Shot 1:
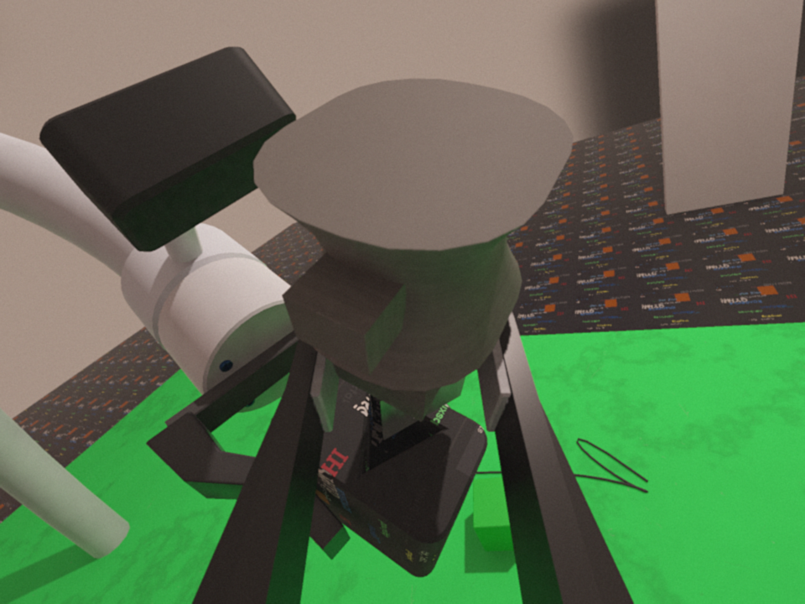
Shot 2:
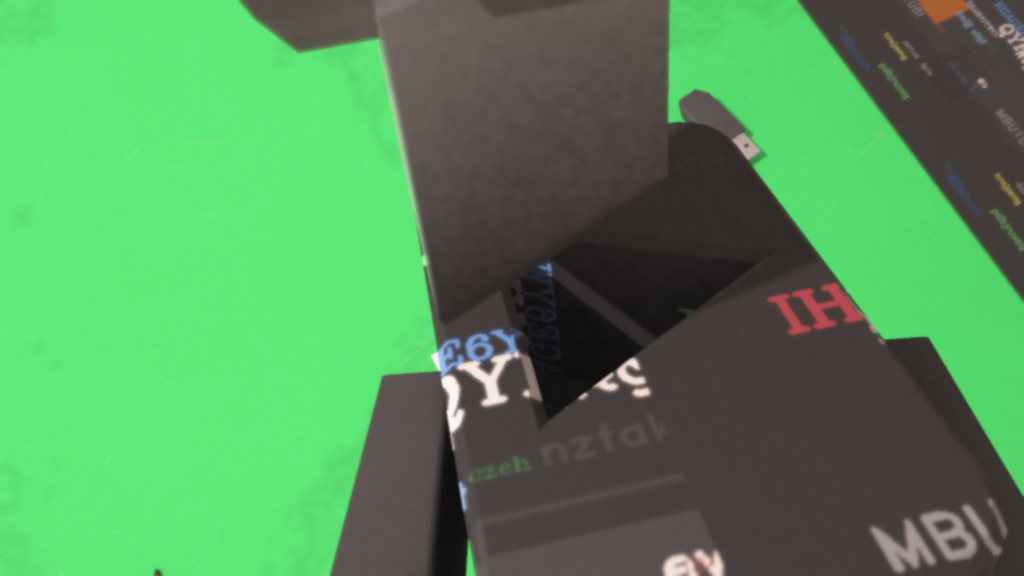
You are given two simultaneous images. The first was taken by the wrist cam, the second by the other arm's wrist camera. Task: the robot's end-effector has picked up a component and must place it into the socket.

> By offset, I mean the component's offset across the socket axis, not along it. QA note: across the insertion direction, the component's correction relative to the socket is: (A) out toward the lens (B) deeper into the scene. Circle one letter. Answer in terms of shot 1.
A
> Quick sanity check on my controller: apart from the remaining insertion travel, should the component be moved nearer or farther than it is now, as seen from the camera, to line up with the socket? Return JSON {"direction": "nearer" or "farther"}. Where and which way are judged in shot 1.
{"direction": "nearer"}
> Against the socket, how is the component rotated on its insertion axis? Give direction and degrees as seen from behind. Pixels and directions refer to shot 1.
Anticlockwise 2°
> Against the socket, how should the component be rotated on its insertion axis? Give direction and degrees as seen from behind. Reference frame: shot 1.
Clockwise 2°
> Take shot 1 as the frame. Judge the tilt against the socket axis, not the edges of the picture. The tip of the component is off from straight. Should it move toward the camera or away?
toward
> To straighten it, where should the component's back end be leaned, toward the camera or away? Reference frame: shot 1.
It should be leaned away from the camera.
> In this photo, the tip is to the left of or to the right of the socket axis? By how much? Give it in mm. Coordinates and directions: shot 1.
5.7 mm right
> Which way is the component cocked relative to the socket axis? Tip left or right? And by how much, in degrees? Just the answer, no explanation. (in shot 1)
0°
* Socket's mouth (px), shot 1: [391, 427]
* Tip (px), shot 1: [409, 397]
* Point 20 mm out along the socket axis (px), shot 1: [389, 395]
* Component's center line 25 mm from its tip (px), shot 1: [412, 352]
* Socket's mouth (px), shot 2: [598, 288]
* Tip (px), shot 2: [504, 219]
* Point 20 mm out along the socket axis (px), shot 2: [583, 98]
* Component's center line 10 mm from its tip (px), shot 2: [491, 119]
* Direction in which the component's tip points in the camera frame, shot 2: [0.10, 0.78, 0.62]
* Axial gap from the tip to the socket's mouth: 8.6 mm
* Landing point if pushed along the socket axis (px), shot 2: [515, 292]
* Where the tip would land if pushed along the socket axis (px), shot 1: [409, 411]
